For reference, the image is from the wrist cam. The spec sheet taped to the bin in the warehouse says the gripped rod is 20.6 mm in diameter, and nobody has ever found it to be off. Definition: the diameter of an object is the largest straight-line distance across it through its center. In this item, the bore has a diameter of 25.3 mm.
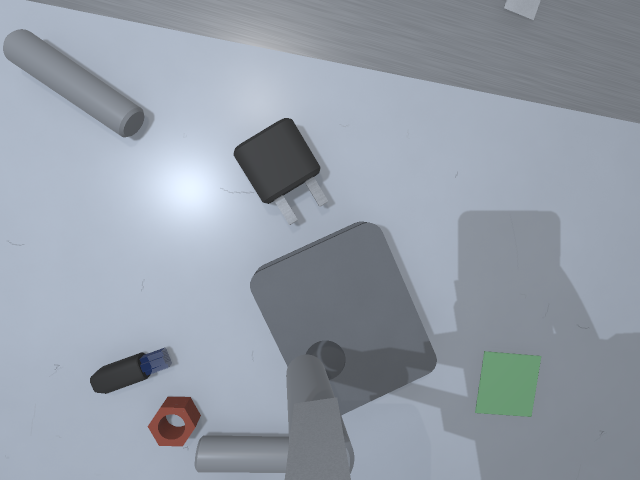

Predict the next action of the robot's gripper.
Swing the gripped rod's back end 3° left and 5° farther from the camera, pivoting on its tip. Shift the gripped rod 11.7 mm right and 7.4 mm farther from the camera. Then push it straight in.
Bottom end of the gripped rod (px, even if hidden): [305, 372]
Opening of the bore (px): [325, 360]
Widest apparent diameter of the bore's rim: 41 px
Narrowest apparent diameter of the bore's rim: 39 px
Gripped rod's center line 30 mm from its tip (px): [310, 398]
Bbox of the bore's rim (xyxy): [304, 340, 345, 380]
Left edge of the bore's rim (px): [304, 363]
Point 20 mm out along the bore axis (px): [328, 375]
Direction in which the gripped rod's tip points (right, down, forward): [-0.11, 0.00, 0.99]
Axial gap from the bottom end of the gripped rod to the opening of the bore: 27.8 mm
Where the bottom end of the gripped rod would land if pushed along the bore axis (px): [304, 351]
